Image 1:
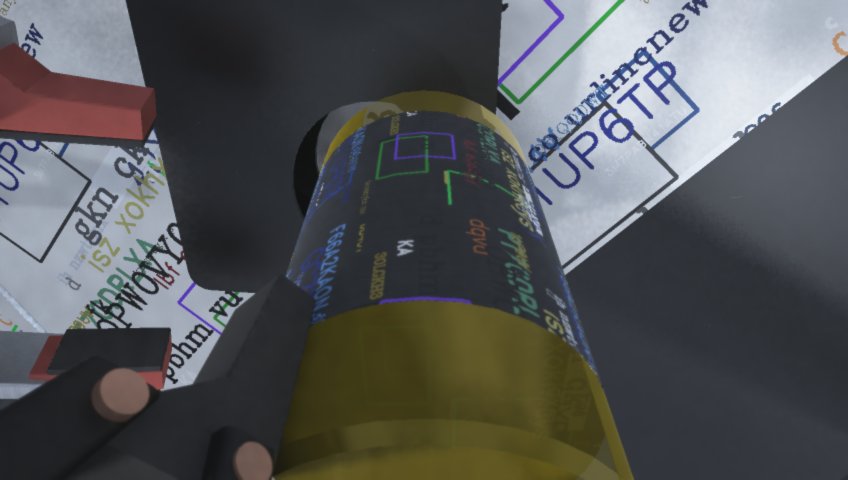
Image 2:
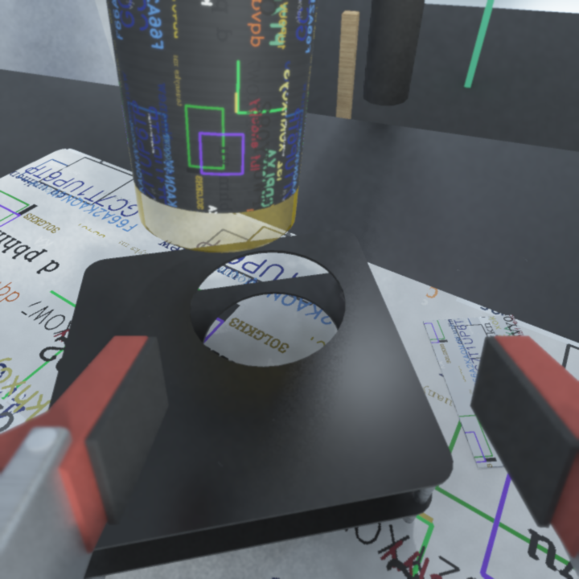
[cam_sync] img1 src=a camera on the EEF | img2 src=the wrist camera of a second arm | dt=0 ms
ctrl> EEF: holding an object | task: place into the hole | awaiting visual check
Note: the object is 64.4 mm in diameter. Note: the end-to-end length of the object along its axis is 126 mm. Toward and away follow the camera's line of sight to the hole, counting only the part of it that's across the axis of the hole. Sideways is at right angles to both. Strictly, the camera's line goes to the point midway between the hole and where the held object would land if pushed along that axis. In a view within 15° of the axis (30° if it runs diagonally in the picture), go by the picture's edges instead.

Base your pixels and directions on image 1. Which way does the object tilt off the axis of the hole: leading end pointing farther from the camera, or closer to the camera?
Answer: closer
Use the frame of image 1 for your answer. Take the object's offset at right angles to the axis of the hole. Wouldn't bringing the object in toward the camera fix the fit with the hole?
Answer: No
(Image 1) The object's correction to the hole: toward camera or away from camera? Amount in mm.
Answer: Away from camera, 23 mm.
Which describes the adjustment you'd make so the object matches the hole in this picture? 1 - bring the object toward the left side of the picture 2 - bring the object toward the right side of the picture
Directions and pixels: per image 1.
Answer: 1
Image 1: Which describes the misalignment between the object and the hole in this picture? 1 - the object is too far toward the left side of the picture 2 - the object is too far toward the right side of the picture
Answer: 2
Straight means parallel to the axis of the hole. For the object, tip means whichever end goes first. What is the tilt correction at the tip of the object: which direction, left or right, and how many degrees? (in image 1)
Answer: Right, 10°
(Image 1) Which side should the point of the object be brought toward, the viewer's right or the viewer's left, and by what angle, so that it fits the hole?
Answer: The viewer's right, 10°
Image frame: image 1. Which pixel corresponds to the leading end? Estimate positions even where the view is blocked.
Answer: (424, 187)
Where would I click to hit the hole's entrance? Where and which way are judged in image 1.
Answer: (378, 191)
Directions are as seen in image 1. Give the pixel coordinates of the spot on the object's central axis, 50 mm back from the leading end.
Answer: (425, 289)
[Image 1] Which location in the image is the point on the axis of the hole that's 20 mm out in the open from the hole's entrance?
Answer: (367, 212)
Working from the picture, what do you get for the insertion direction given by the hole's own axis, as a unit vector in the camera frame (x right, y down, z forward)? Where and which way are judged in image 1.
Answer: [0.13, -0.45, 0.88]
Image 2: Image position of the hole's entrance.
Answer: (267, 300)
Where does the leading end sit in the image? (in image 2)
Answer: (219, 213)
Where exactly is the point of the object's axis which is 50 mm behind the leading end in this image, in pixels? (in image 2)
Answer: (216, 85)
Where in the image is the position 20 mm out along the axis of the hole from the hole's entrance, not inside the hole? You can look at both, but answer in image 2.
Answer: (264, 268)
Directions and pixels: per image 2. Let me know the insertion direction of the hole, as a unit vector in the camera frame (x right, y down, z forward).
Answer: [0.03, 0.69, 0.72]
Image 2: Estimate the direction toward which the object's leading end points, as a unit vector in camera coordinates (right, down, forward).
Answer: [-0.09, 0.79, 0.61]
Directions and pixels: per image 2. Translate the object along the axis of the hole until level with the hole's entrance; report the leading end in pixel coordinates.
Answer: (229, 271)
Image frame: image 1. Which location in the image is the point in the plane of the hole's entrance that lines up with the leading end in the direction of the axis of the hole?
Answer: (436, 154)
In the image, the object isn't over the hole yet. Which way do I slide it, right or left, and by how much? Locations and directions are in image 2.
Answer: Right, 16 mm
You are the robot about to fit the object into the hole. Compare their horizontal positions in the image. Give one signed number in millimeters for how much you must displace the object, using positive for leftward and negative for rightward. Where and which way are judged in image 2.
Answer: -16 mm
